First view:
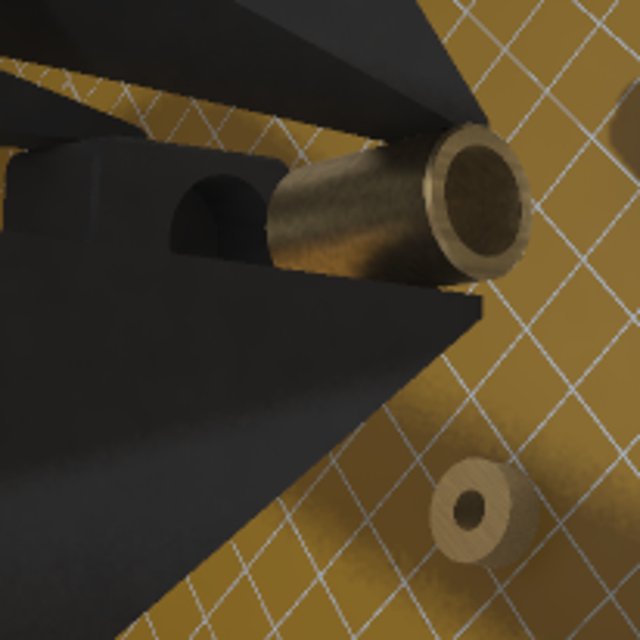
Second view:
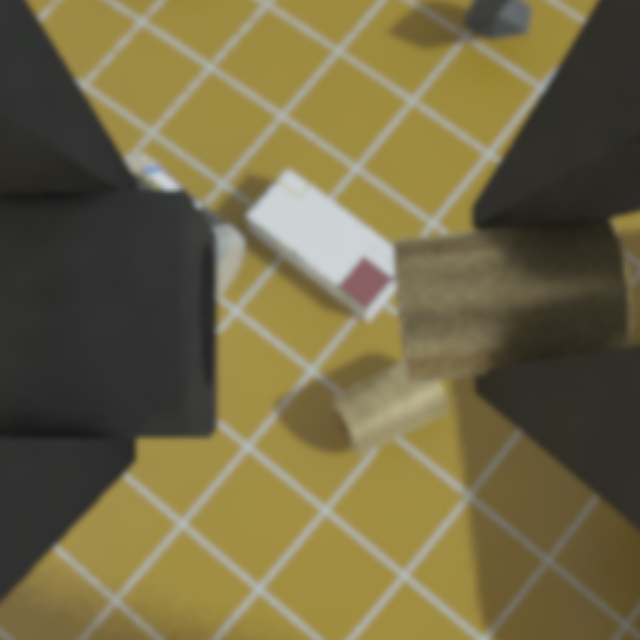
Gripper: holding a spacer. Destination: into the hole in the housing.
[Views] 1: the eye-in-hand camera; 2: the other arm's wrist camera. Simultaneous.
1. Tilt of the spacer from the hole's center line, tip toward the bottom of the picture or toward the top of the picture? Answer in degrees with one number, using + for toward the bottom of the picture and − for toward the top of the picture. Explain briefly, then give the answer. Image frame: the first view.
Tip at x=321, y=234
20 mm back along its center line: x=426, y=212
If it were straight, that would be at x=428, y=229
The difference has a component of 17.7 px toward the top of the picture
At about 8.04 px/mm, that's 17.7 / 8.04 = 2.2 mm
Its tail end leans asin(2.2 / 20) = 6° that way, so its tip points toward the bottom of the picture
Answer: +6
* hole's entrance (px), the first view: x=224, y=240
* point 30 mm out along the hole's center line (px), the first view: x=359, y=235
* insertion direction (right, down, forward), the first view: [-0.71, -0.02, 0.70]
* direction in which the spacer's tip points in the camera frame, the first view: [-0.70, 0.09, 0.71]
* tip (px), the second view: x=400, y=311
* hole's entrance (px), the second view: x=208, y=315
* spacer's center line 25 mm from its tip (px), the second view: x=583, y=291
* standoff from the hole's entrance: 26.1 mm
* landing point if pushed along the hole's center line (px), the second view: x=205, y=312
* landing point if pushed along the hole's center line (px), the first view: x=206, y=239

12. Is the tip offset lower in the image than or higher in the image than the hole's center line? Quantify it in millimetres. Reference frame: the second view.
higher, 0.4 mm
